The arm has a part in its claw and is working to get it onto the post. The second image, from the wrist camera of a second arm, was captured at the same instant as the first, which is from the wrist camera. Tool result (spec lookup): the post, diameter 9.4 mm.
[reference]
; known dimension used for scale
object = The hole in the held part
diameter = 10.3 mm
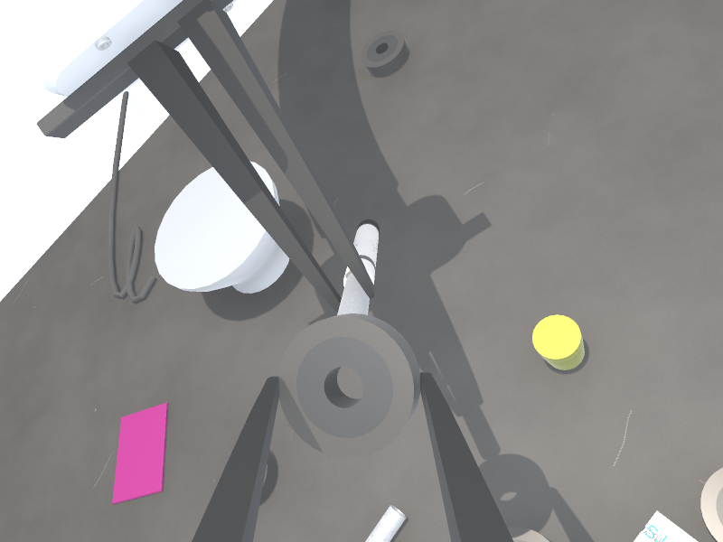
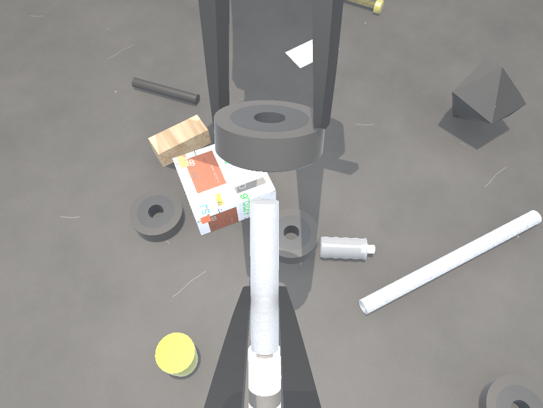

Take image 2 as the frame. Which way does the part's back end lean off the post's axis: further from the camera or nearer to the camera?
nearer

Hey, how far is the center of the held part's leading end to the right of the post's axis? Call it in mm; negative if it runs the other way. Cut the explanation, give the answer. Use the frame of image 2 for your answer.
1

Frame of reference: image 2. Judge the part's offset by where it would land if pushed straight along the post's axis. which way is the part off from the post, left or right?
right

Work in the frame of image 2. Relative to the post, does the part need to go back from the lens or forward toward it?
Forward toward the lens, 7 mm.

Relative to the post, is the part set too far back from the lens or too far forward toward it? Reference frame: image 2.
Too far back from the lens, 7 mm.

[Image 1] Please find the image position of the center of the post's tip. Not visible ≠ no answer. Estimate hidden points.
(349, 334)

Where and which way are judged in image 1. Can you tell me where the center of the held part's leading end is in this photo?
(355, 379)

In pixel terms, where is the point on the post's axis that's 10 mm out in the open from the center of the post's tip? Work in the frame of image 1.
(346, 347)

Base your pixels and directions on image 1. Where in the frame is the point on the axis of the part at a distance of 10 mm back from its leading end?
(344, 386)

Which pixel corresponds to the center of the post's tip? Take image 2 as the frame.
(264, 201)

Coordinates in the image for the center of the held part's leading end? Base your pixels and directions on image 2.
(268, 149)

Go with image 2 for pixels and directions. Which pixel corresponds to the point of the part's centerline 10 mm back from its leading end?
(269, 120)

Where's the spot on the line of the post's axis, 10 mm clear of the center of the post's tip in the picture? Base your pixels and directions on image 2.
(264, 170)

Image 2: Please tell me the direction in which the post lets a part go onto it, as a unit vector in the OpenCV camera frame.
[0.00, 0.98, 0.19]

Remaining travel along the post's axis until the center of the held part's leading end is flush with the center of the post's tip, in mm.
16 mm

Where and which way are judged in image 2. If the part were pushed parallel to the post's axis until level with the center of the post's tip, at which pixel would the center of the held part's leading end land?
(268, 197)

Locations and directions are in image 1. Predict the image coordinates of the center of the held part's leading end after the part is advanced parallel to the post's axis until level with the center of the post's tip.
(358, 354)

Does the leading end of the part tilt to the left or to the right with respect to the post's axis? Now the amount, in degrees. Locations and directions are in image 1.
14 degrees right

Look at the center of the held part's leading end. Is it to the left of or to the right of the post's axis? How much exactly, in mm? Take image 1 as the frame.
4 mm right

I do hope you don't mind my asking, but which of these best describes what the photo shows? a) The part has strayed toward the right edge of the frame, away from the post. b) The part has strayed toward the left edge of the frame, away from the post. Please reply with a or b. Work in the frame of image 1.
a
